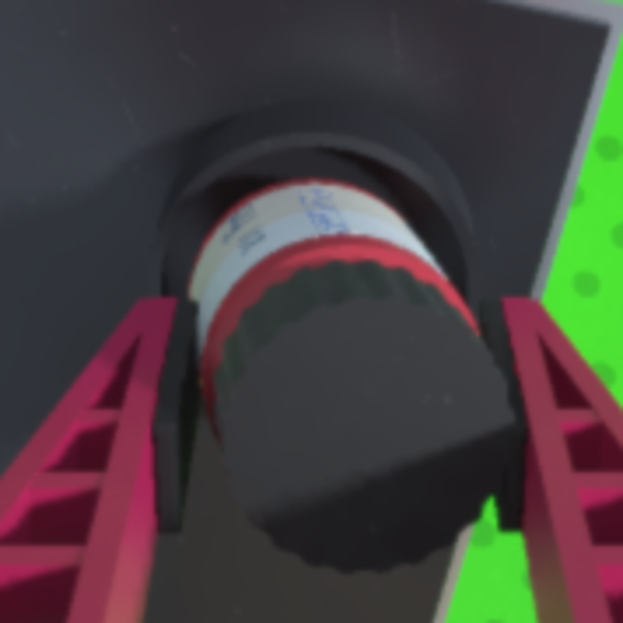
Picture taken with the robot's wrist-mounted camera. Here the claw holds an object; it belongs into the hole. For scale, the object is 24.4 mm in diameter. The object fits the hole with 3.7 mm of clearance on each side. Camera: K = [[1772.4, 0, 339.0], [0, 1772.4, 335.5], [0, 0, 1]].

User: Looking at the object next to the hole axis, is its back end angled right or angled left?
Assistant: right
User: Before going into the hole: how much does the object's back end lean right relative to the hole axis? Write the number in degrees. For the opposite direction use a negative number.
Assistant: 7
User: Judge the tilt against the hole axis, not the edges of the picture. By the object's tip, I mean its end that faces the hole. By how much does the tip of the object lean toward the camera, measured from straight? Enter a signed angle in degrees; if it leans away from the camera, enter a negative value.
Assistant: -8°
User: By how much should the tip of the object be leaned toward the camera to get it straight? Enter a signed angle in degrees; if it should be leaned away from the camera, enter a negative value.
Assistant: 8°
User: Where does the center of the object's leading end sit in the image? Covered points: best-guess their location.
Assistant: [307, 292]
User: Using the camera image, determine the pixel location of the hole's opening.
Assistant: [314, 292]
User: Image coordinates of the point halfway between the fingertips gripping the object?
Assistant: [339, 347]
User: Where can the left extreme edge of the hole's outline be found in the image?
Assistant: [160, 287]
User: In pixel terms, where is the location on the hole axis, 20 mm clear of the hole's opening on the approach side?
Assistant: [311, 377]
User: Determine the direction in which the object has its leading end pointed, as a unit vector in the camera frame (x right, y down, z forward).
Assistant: [-0.13, -0.28, 0.95]
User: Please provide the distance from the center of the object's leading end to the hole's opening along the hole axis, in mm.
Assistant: 2.1
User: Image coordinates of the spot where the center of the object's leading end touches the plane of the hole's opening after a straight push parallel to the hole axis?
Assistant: [307, 285]
